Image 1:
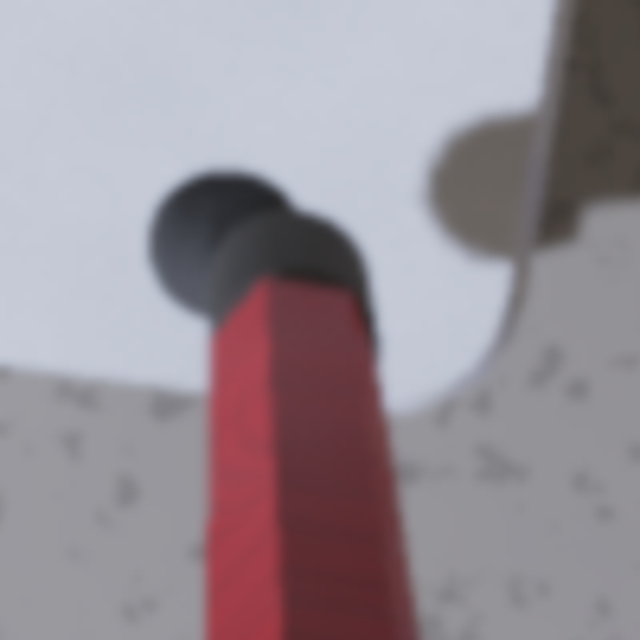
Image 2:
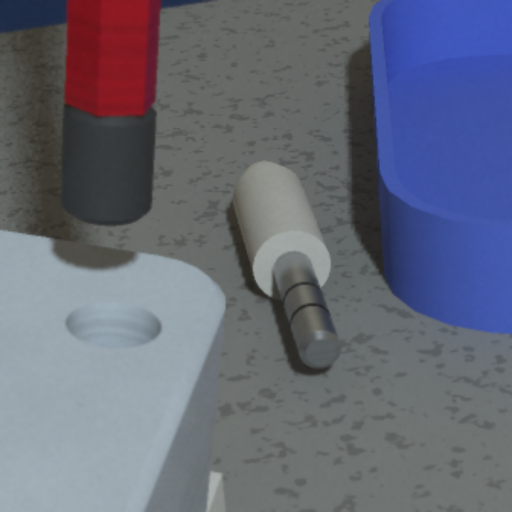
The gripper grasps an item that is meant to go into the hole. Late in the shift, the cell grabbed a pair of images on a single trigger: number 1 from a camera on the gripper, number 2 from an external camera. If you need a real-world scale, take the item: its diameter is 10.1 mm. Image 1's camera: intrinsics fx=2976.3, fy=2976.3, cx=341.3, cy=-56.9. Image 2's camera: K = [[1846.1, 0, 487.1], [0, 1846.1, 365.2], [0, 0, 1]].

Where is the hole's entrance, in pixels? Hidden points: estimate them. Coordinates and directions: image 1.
(227, 246)
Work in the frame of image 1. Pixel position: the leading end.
(288, 281)
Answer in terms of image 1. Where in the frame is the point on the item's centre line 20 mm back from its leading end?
(297, 400)
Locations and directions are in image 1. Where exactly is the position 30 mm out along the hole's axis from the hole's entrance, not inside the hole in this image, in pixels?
(201, 424)
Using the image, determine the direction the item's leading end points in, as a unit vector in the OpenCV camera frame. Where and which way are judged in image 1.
[-0.04, -0.22, 0.98]
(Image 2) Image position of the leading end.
(106, 211)
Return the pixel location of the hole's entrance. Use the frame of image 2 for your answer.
(113, 324)
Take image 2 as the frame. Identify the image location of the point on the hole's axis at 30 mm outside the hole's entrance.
(128, 77)
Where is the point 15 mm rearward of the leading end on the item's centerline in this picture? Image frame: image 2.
(111, 84)
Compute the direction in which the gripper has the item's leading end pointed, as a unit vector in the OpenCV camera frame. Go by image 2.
[-0.13, 0.89, 0.44]
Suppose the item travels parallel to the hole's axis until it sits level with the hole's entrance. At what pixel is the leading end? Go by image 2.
(100, 305)
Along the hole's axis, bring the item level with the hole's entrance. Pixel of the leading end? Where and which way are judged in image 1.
(294, 219)
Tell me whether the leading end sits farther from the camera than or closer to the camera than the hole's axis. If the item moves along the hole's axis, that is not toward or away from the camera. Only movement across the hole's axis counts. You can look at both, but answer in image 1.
Closer
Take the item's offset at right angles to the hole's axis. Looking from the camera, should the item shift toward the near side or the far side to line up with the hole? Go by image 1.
Far side
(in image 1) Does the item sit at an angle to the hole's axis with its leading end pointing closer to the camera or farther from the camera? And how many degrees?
1 deg farther
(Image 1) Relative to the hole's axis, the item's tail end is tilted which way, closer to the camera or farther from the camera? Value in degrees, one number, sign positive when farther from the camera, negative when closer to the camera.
-1
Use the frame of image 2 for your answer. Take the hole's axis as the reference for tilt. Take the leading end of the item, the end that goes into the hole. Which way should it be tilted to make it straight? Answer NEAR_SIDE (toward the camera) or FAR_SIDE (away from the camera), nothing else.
FAR_SIDE
